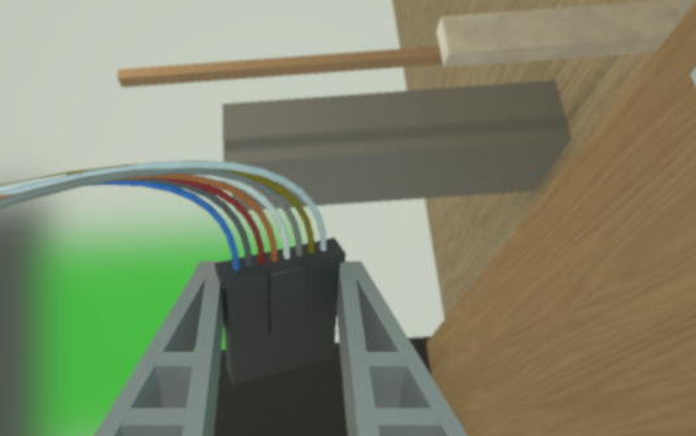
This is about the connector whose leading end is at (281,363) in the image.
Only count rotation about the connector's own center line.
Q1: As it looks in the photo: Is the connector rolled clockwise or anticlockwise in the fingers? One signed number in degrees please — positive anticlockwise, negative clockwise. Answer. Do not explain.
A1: 19

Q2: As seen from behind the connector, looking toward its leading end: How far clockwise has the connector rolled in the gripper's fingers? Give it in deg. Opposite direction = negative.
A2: -19
